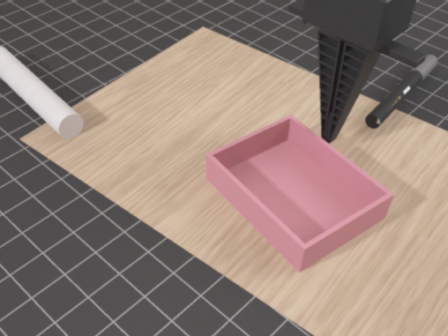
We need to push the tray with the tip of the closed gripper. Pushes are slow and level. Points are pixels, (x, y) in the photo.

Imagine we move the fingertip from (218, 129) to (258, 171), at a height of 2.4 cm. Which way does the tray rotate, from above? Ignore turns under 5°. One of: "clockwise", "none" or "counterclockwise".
counterclockwise
